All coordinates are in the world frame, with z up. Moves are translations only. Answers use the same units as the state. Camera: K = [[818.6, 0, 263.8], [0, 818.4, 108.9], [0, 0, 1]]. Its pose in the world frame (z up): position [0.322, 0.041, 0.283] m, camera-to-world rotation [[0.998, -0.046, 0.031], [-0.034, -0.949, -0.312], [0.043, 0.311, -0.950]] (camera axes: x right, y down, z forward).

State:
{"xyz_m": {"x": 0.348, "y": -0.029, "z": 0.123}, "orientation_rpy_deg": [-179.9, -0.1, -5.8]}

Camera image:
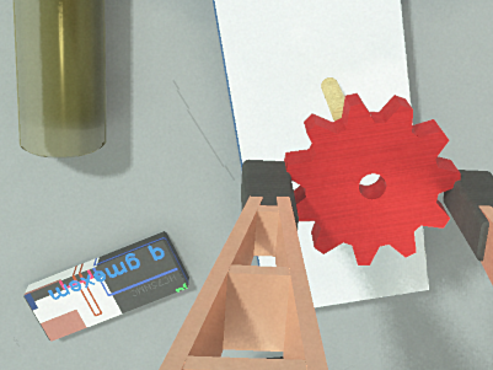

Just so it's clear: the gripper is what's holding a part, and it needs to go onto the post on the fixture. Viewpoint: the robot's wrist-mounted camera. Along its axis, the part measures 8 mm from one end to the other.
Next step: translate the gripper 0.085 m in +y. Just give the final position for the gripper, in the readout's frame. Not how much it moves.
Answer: {"x": 0.348, "y": 0.056, "z": 0.123}

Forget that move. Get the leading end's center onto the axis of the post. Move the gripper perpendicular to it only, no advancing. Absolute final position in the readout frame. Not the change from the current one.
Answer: {"x": 0.348, "y": -0.029, "z": 0.123}

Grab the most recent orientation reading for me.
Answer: [-179.9, -0.1, -5.8]
